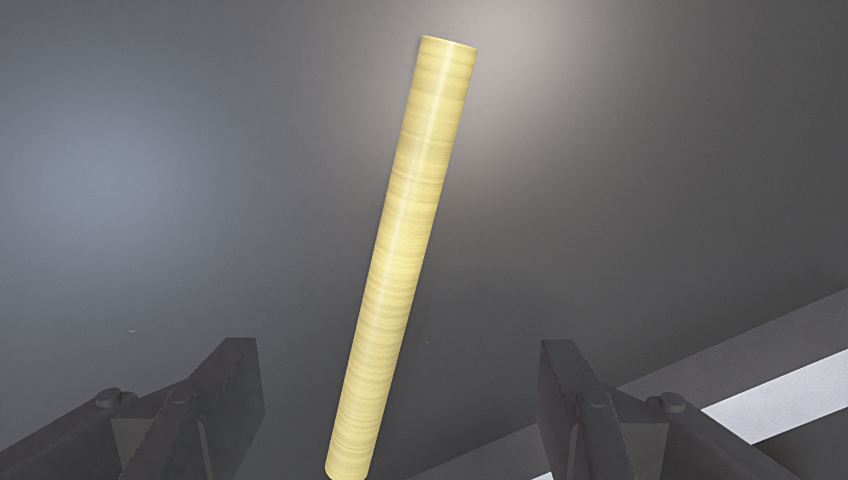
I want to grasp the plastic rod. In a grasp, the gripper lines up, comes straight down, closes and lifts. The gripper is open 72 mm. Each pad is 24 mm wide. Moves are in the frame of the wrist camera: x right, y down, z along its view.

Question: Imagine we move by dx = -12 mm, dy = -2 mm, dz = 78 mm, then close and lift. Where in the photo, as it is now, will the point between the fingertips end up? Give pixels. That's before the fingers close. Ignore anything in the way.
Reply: [378, 322]

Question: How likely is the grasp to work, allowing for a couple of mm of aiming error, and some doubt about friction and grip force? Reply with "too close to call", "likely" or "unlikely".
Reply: likely

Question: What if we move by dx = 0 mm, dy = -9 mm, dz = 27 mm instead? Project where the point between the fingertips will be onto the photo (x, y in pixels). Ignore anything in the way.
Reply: [402, 326]

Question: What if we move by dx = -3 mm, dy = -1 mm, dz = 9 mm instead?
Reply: [390, 365]
